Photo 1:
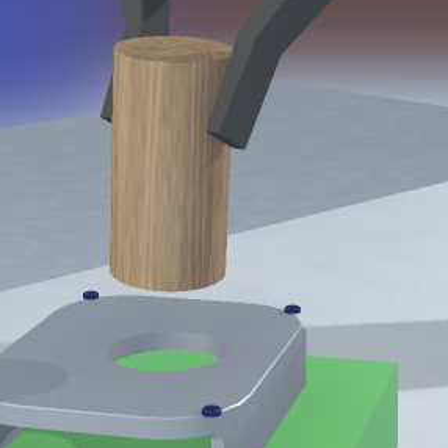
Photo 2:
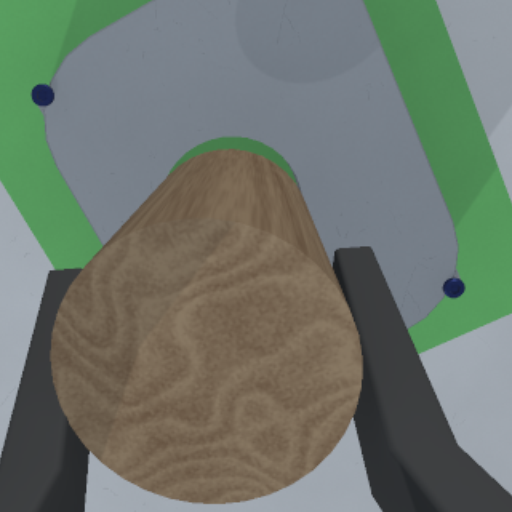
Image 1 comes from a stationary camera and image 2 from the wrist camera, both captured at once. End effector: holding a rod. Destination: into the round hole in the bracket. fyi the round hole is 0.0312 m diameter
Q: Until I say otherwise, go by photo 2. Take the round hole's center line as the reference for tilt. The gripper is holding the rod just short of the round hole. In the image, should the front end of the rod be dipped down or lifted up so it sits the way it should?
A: up
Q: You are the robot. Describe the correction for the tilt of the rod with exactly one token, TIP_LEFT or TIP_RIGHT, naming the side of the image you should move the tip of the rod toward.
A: TIP_LEFT
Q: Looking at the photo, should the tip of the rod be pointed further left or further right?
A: It should be pointed further left.
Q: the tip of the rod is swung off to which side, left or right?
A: right
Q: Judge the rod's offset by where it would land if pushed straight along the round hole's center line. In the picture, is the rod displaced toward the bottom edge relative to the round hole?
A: No
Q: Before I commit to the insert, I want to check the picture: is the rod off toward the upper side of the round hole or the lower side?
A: It's off toward the upper side in the picture.
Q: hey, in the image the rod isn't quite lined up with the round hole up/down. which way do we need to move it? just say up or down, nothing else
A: down
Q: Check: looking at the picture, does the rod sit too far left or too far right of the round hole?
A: Too far left
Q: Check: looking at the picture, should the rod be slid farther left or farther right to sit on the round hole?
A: Farther right
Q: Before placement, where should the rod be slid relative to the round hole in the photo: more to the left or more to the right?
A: It should be slid more to the right.
